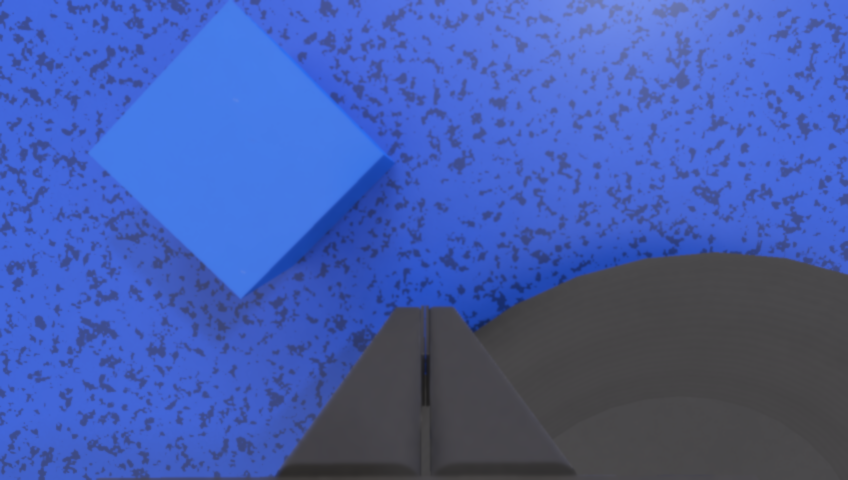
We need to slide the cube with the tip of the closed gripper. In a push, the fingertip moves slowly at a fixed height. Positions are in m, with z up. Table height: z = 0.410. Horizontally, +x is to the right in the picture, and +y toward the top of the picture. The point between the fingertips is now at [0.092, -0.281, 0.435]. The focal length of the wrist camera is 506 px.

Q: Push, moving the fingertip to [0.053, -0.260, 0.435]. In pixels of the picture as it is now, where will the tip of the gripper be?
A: [270, 248]

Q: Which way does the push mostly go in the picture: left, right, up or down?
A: left

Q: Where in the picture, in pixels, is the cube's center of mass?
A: [267, 159]

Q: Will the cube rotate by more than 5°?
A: Yes.
